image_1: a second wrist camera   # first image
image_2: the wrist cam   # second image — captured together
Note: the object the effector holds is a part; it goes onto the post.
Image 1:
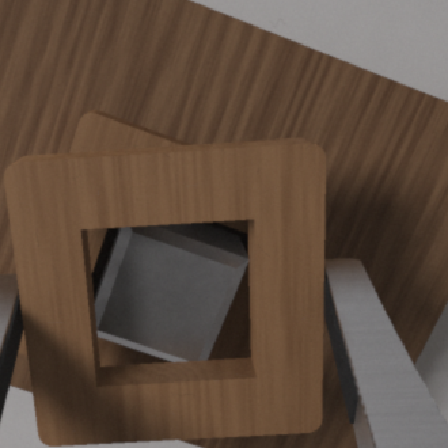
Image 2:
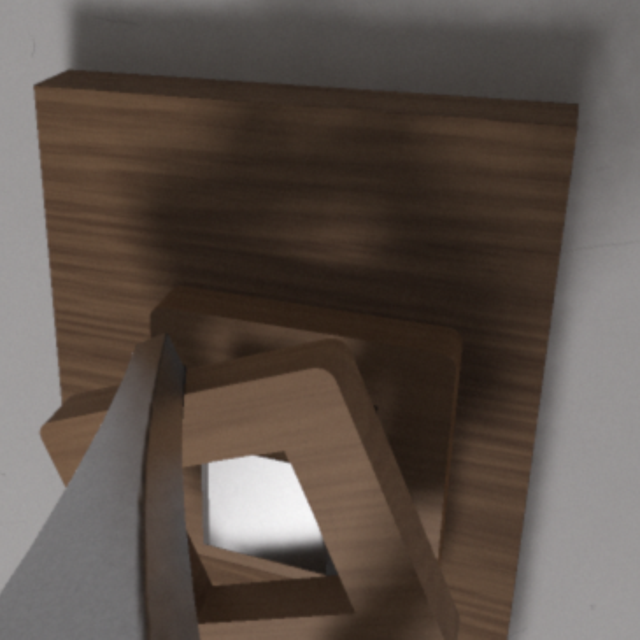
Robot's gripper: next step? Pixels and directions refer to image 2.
Roll the part 24 degrees clockwise, as seen from its tail end. Move the part 2.1 mm right. Then push it straight on.
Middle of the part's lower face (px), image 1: (171, 290)
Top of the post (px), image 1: (165, 299)
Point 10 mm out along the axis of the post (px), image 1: (166, 318)
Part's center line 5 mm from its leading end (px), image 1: (171, 299)
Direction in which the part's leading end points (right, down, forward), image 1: [0.01, -0.33, 0.94]
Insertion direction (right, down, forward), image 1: [0.01, -0.33, 0.94]
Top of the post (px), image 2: (267, 510)
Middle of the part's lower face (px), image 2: (254, 506)
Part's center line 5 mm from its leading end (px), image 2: (244, 526)
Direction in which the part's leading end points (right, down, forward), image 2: [0.37, -0.35, 0.86]
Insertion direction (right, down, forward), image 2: [0.37, -0.35, 0.86]
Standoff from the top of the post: 0.2 mm
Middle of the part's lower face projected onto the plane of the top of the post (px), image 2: (254, 506)
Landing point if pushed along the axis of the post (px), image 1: (171, 290)
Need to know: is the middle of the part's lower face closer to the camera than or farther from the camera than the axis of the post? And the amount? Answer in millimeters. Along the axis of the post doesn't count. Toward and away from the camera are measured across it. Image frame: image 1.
1.8 mm closer
